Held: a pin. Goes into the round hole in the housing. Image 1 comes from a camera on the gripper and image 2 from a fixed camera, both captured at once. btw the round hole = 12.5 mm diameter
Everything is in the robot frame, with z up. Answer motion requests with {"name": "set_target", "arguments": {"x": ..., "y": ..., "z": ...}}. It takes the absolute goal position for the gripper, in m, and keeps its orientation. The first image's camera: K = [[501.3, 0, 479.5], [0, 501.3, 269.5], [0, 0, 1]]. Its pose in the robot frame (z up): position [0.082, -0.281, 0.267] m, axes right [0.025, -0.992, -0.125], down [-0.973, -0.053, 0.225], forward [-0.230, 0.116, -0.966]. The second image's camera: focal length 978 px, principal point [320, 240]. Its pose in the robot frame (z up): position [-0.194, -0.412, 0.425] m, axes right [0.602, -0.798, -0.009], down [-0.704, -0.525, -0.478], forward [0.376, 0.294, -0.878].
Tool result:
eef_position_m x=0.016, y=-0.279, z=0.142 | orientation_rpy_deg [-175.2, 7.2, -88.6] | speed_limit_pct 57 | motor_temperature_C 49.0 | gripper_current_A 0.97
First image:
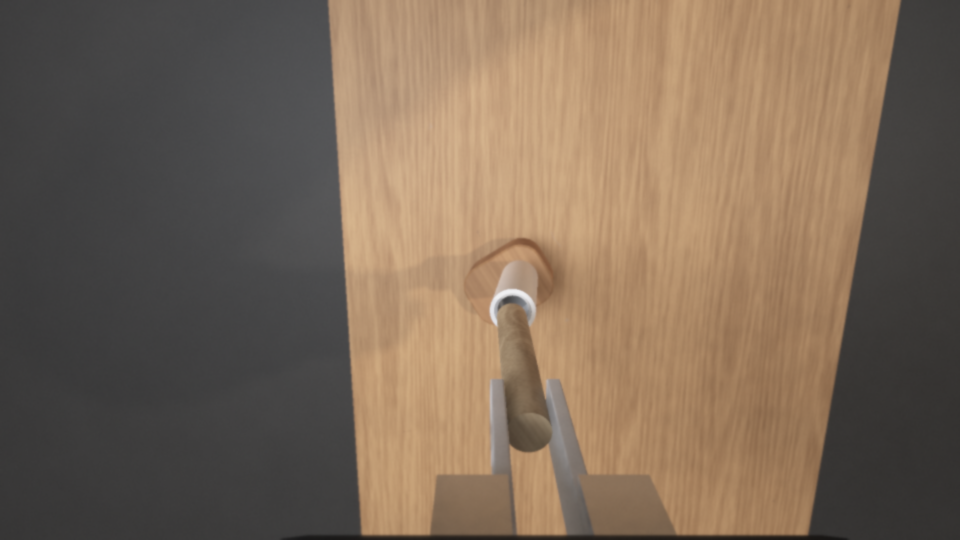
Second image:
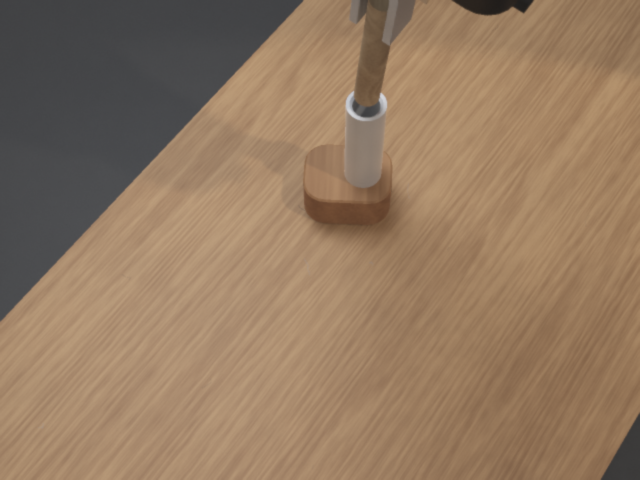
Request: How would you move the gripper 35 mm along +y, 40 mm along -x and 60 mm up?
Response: {"name": "set_target", "arguments": {"x": -0.024, "y": -0.244, "z": 0.202}}
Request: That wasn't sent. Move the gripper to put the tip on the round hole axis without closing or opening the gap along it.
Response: {"name": "set_target", "arguments": {"x": 0.016, "y": -0.279, "z": 0.142}}
